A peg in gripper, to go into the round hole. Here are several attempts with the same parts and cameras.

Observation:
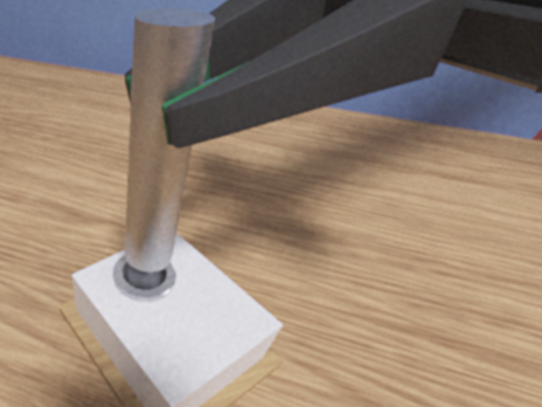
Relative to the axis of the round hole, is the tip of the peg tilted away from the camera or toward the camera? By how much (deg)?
0°
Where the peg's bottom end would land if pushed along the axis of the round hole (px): [145, 275]

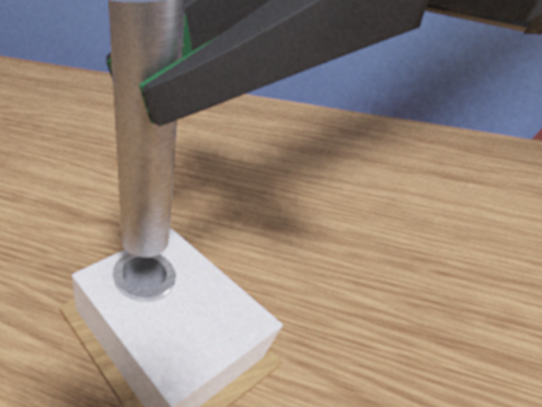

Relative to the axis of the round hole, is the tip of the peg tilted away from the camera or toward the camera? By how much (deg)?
1° toward
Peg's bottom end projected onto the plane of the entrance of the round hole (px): [142, 267]

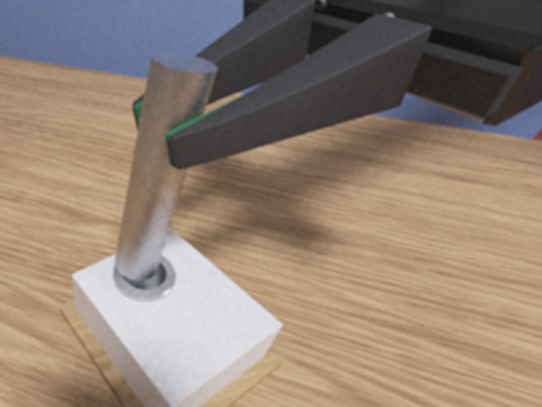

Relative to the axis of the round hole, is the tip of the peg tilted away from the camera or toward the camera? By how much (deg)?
4° toward
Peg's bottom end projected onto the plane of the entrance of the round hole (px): [136, 266]

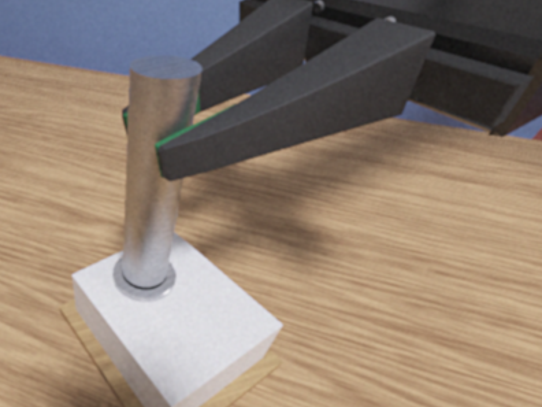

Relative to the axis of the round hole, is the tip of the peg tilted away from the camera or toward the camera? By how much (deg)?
0°
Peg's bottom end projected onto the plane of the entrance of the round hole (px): [144, 272]

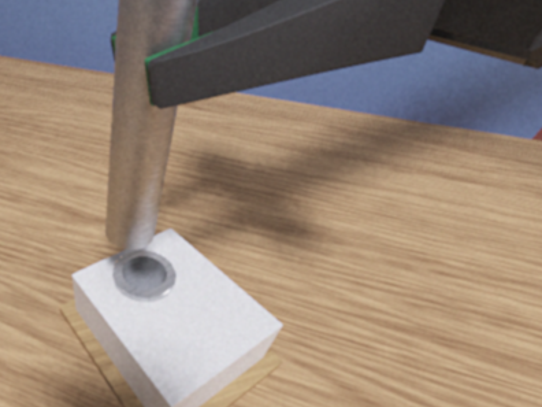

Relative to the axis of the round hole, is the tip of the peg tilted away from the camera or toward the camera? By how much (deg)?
2° toward
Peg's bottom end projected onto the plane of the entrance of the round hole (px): [127, 270]

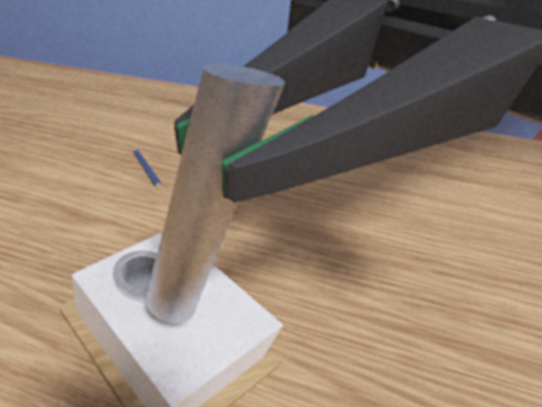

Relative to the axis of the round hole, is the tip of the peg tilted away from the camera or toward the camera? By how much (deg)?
7° toward
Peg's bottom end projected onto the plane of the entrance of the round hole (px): [169, 310]

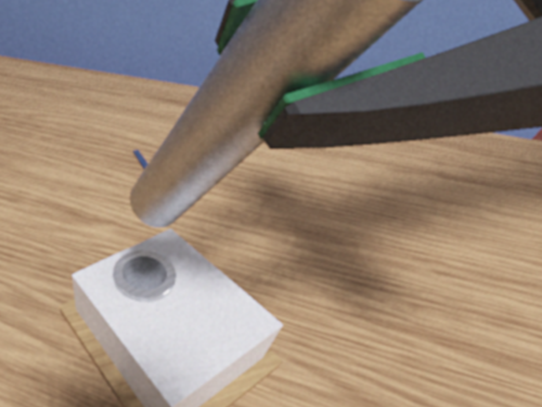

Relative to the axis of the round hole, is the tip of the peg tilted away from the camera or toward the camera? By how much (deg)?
24° away
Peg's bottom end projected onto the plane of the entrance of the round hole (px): [147, 276]

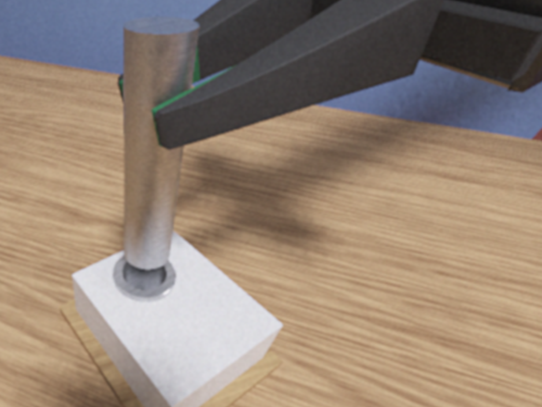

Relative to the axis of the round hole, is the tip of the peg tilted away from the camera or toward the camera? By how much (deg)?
0°
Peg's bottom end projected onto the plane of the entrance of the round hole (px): [145, 269]
